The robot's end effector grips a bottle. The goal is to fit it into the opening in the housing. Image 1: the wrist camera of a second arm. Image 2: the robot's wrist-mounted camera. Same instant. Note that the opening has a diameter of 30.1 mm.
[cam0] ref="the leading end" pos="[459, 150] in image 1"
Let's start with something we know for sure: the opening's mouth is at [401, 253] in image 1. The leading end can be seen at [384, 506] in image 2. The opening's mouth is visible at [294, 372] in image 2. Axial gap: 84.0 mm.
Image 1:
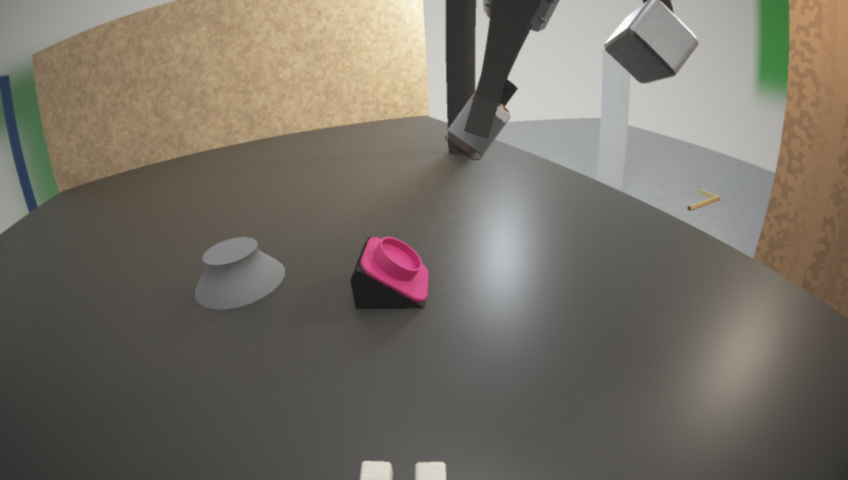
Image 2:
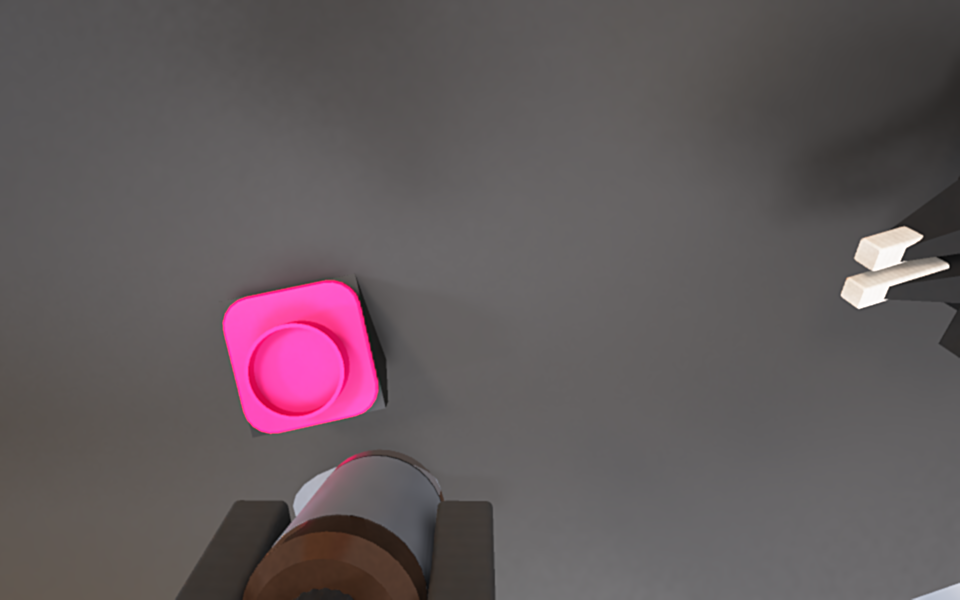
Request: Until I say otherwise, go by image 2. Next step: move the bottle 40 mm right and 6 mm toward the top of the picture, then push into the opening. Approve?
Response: Not yet. That move goes the wrong way. Tilt the bottle's rear end 6° right, pivoting on its leading end. Move the bottle 40 mm left and 6 mm toward the top of the picture. Then slide it straight in.
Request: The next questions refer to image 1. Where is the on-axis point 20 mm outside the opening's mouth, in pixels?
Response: [417, 230]
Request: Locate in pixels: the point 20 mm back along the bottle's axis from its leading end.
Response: [483, 117]
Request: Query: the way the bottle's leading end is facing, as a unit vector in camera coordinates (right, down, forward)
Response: [-0.56, 0.77, 0.30]
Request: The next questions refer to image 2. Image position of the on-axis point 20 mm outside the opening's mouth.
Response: [273, 386]
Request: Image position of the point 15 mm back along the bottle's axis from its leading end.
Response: [361, 556]
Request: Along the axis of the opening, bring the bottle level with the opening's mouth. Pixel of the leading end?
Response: [414, 389]
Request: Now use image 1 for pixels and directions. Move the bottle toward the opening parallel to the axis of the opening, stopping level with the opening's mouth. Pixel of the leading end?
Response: [374, 272]
